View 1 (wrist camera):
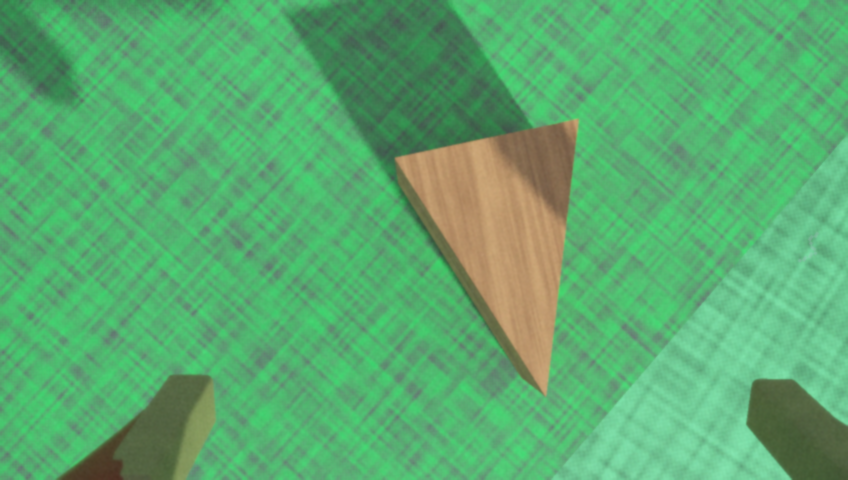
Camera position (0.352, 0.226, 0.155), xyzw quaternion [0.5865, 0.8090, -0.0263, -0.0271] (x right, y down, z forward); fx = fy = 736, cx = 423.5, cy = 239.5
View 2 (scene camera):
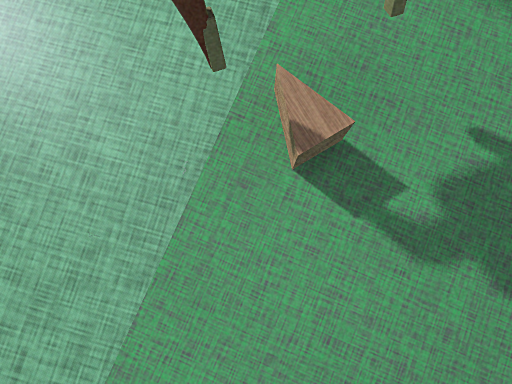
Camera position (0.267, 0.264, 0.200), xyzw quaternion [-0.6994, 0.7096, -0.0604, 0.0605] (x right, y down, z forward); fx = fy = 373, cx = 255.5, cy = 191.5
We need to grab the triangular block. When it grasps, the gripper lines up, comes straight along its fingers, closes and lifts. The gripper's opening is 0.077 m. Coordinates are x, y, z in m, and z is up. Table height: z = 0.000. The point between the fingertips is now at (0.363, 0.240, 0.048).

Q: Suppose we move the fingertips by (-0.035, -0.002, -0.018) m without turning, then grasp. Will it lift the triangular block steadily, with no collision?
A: No

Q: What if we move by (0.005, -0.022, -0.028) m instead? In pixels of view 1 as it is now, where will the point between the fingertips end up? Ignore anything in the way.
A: (347, 366)
